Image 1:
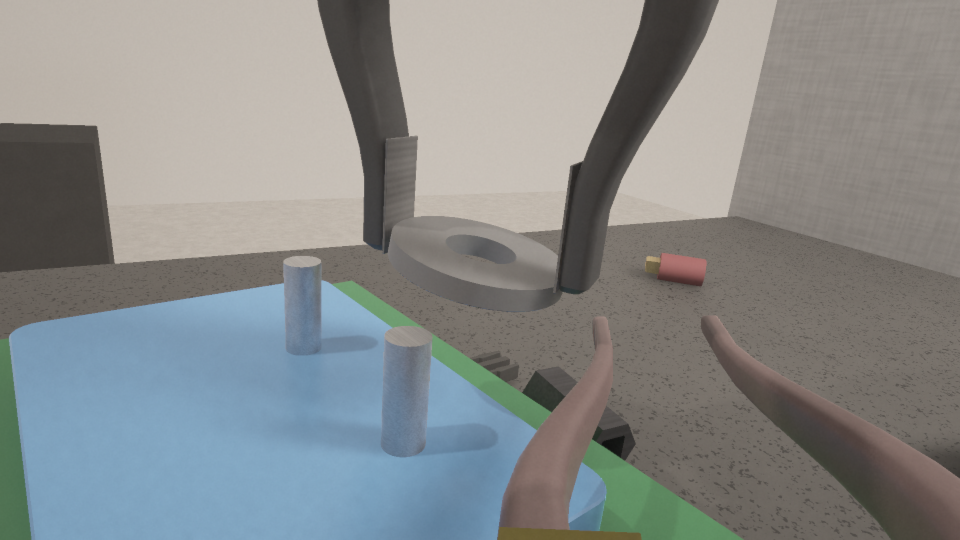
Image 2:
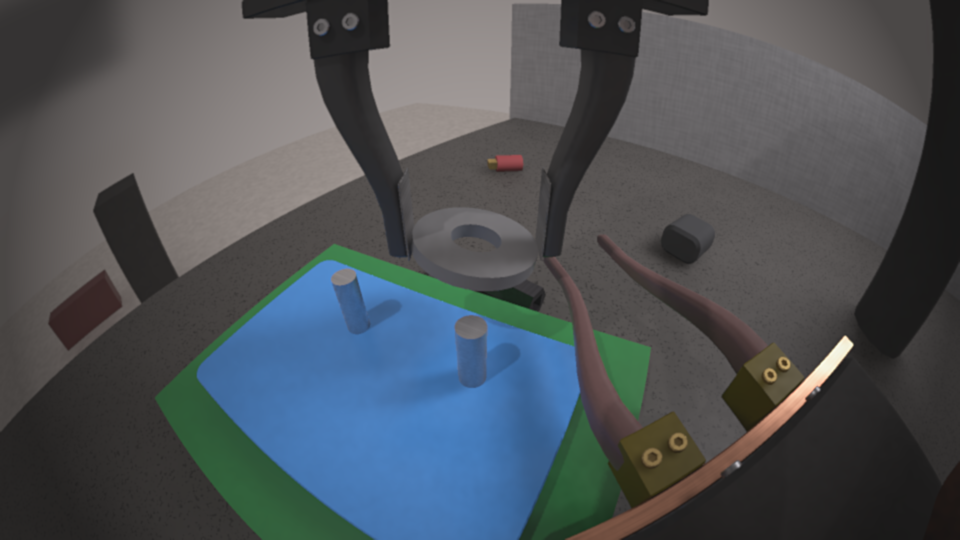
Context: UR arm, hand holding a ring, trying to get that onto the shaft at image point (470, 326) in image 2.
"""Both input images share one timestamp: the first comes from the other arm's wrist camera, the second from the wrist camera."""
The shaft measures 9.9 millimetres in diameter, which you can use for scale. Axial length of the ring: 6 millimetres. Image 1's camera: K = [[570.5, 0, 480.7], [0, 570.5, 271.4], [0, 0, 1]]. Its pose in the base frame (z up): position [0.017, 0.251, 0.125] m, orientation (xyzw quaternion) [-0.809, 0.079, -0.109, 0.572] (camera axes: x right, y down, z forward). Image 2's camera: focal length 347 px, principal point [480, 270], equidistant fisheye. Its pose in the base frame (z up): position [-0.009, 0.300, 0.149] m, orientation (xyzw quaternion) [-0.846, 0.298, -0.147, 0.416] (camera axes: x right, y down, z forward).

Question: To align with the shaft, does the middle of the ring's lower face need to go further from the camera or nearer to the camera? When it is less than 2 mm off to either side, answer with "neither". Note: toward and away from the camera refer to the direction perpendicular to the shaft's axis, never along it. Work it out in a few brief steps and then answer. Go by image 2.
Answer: Image 2: leading end at [473, 250], shaft at [470, 326]
Image 1: leading end at [476, 269], shaft at [408, 335]
Let g be the gap along the axis, d the offset away from image 2's camera, and s the offset to the right in image 2
s ≈ 1.4 mm
In image 2 it looks 27.1 mm out along the axis: 0.68 g + 0.73 d - 0.01 s = 27.1
In image 1 it looks 17.2 mm out along the axis: 0.9 g + 0.38 d - 0.2 s = 17.2
Solving: g = 6.2 mm, d = 31.4 mm
Answer: nearer
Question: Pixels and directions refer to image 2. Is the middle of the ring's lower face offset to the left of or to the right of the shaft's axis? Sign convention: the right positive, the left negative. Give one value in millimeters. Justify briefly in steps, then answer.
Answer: Leading end at [473, 250], shaft at [470, 326]
Gap along the axis ≈ 6.2 mm
Pushed straight on, it lands at [474, 264]
Its miss has a component of 4.2 px to the right
Scale that way ≈ 3.0 px/mm
Offset = 4.2 / 3.0 = 1.4 mm
Answer: 1.4
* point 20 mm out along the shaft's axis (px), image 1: [413, 243]
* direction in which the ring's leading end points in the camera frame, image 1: [-0.23, 0.90, 0.37]
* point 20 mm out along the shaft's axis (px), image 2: [469, 274]
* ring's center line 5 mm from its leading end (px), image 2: [476, 238]
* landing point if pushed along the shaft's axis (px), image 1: [473, 292]
